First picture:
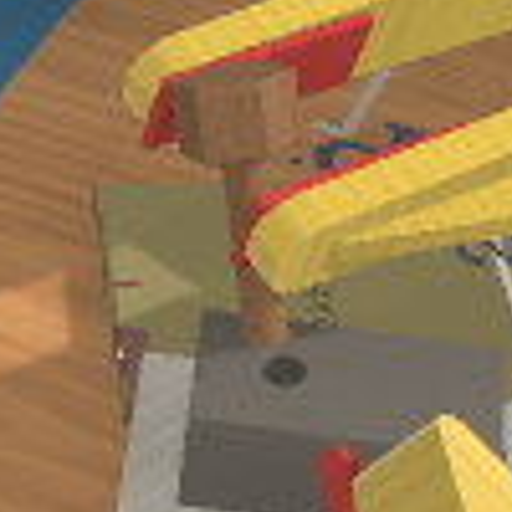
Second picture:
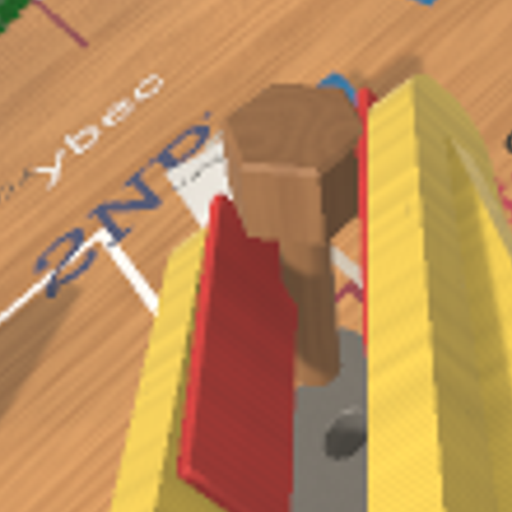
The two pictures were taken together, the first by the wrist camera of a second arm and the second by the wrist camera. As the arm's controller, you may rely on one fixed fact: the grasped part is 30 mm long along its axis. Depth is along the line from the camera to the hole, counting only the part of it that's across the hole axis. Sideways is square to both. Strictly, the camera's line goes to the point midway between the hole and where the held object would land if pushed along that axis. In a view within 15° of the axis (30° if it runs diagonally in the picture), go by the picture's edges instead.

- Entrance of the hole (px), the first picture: (283, 369)
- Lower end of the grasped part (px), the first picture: (266, 338)
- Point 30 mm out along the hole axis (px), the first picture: (317, 155)
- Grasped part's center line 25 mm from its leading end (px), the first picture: (237, 116)
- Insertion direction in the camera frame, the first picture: [-0.04, 0.77, 0.63]
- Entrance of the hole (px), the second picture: (346, 433)
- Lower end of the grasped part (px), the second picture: (316, 366)
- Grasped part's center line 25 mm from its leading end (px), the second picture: (298, 165)
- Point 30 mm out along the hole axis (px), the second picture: (181, 217)
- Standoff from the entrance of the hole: 6 mm
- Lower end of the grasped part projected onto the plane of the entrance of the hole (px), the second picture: (346, 406)
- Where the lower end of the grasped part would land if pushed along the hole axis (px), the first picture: (260, 379)
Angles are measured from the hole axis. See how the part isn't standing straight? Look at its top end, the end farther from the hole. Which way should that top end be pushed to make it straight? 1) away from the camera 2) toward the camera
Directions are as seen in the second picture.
1
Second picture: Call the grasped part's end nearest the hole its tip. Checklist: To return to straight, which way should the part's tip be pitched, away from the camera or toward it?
The tip should be pitched 16° toward the camera.
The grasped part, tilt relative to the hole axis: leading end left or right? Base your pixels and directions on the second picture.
Left
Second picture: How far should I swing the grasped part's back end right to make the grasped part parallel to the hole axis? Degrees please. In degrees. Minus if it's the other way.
-21
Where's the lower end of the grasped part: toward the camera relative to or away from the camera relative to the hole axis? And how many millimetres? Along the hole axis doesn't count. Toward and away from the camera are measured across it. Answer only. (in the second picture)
Away, 3 mm
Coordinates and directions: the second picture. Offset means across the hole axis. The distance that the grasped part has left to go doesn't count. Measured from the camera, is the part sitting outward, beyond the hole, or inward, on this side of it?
Outward
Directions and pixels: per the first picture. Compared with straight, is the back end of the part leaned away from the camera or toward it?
Away from the camera
